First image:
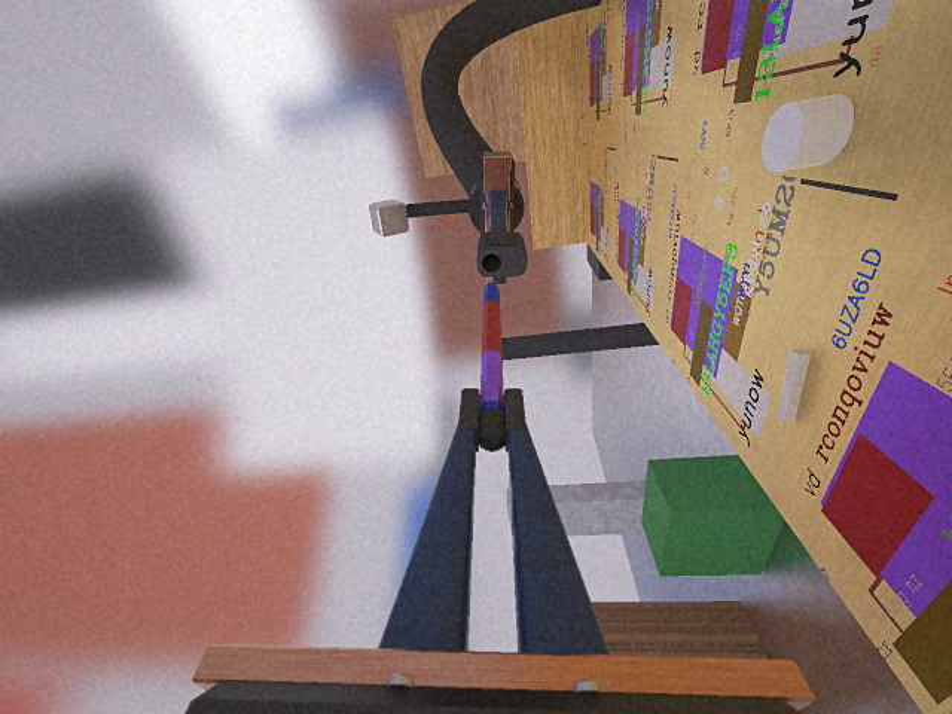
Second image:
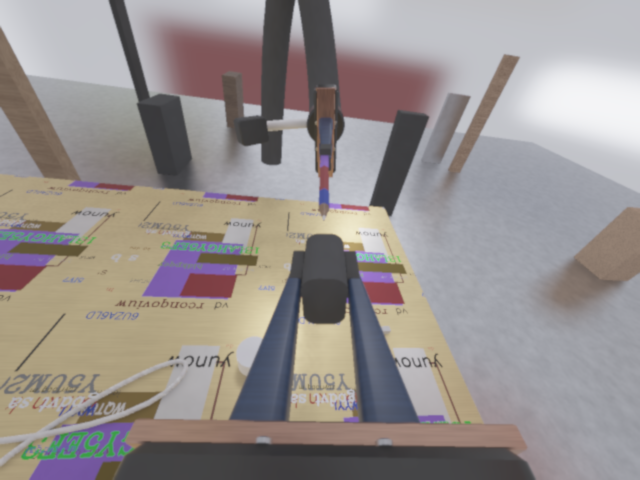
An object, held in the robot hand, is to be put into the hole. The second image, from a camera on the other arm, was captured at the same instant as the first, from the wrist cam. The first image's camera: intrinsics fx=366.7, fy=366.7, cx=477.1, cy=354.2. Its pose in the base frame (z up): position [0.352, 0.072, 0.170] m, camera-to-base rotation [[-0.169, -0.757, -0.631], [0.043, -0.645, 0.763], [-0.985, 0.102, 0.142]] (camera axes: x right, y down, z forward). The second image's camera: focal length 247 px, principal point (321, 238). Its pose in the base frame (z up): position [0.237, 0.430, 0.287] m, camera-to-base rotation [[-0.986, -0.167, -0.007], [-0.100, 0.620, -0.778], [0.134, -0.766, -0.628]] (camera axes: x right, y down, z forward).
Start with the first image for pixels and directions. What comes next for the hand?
It's lined up and straight, so push it straight in.
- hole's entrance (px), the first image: (491, 263)
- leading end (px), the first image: (491, 278)
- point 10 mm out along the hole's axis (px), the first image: (491, 268)
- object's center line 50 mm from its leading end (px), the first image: (491, 315)
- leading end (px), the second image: (323, 220)
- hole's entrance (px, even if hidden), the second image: (325, 246)
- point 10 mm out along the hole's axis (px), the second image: (325, 236)
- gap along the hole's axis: 28.4 mm
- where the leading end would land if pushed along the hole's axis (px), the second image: (323, 246)
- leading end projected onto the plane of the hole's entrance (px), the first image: (491, 262)
